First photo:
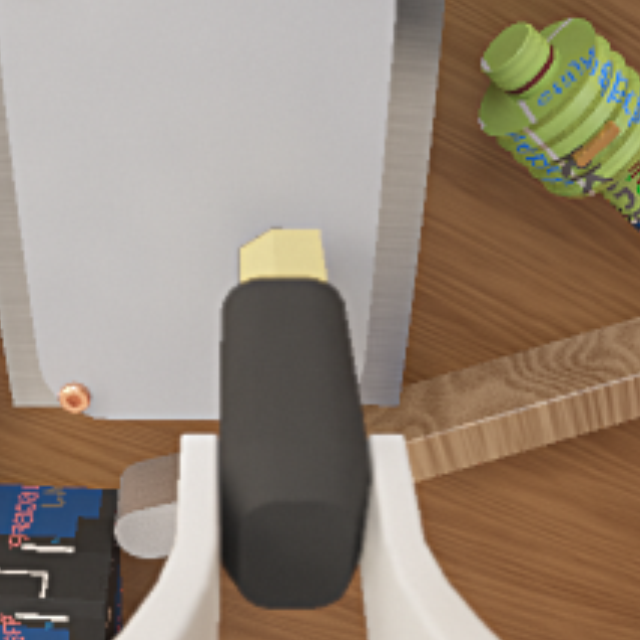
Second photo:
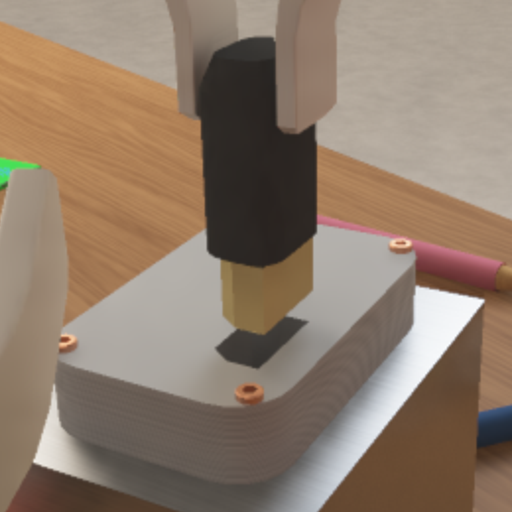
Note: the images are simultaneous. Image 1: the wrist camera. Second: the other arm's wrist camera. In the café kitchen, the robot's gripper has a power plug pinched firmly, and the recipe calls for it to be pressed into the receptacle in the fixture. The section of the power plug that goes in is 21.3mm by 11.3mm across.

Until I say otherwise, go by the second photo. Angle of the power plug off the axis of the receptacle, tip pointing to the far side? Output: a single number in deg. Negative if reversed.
0
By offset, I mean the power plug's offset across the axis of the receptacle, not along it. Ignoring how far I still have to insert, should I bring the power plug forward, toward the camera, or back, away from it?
I should bring it forward.
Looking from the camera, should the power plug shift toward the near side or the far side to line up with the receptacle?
Near side
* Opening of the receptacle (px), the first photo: (277,290)
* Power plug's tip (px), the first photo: (278,291)
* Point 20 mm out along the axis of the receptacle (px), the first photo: (282,366)
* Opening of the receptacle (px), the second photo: (258,338)
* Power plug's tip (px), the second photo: (265,307)
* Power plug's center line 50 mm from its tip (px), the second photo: (257,67)
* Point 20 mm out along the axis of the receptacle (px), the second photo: (255,247)
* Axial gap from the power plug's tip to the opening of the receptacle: 5.5 mm
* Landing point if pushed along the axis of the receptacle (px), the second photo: (265,330)
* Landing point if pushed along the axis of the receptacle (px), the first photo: (276,272)
